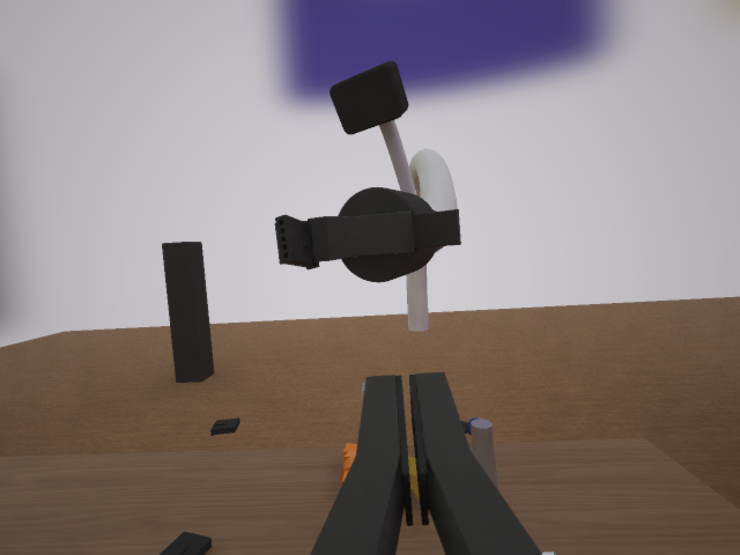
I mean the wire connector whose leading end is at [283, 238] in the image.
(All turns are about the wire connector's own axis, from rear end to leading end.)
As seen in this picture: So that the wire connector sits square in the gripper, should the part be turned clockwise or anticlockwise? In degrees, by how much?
10° clockwise
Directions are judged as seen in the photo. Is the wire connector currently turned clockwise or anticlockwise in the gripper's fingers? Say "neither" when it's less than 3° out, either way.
anticlockwise
